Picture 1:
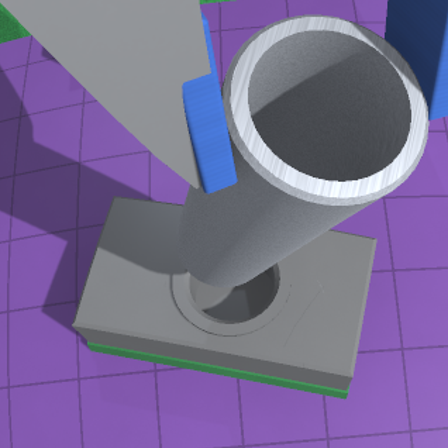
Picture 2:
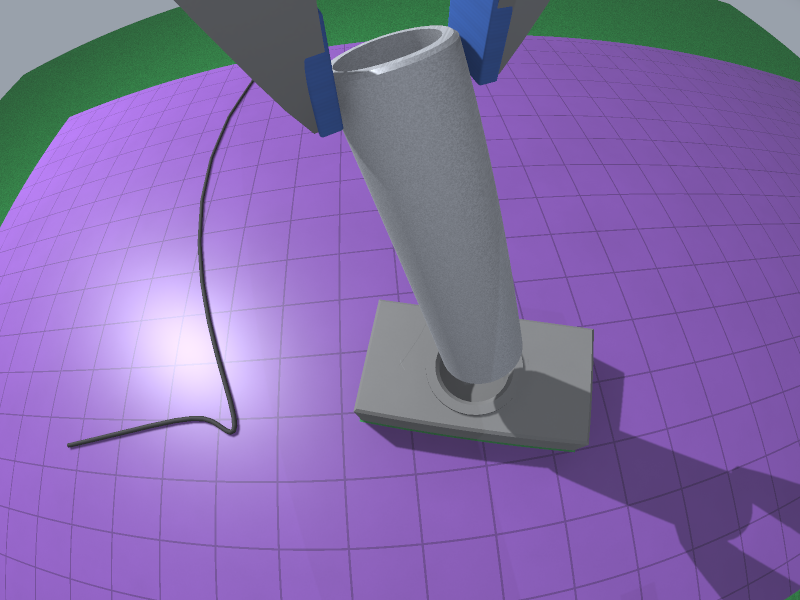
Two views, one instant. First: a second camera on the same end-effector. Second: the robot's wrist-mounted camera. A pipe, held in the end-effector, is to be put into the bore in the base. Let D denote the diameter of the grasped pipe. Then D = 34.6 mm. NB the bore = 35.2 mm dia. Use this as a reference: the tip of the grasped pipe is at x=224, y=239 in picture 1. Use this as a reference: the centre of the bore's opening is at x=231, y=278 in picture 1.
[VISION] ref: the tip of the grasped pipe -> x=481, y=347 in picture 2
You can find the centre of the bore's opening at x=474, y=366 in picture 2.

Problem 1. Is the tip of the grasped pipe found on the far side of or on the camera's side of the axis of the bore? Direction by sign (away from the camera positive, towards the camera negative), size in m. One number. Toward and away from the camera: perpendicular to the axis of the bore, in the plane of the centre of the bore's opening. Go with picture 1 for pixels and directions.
+0.0015
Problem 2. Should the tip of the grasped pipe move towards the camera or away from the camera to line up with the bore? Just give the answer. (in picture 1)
Towards
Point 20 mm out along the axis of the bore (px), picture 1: x=227, y=257
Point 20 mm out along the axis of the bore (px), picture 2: x=478, y=353
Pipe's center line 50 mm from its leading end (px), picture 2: x=458, y=265
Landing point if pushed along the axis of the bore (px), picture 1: x=231, y=274
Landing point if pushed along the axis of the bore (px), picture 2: x=475, y=369
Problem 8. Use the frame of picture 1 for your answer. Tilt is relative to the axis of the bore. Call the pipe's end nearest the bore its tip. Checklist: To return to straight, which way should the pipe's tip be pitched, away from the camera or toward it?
The tip should be pitched 18° toward the camera.
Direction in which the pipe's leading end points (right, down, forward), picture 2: [0.30, 0.64, 0.71]
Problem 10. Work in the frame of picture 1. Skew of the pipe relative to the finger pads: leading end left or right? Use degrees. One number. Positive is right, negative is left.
-6
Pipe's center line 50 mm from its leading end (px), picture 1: x=249, y=206
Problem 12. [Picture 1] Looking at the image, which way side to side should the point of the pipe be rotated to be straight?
Right
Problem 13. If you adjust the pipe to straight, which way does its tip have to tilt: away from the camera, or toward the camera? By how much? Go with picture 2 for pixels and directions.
Away from the camera, 10 degrees
